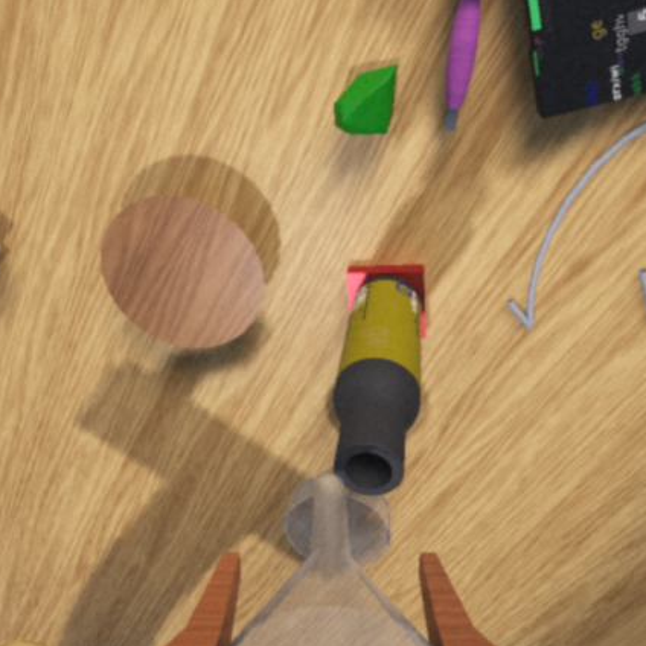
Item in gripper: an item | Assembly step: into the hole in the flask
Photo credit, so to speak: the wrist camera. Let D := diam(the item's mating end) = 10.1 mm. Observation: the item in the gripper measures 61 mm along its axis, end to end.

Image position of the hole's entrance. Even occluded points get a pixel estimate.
(368,470)
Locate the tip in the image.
(329,484)
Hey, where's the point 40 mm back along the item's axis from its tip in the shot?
(329,621)
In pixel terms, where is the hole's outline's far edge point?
(365,488)
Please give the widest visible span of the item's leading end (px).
29 px
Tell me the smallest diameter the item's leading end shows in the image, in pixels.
21 px
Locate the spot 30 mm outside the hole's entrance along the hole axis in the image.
(358,560)
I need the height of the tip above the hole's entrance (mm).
6 mm
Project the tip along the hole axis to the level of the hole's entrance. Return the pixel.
(332,468)
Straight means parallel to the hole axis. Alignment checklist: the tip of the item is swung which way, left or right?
left
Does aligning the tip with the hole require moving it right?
yes
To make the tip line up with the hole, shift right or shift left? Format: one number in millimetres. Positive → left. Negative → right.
-10
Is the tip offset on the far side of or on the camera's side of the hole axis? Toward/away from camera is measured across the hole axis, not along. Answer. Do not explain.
far side
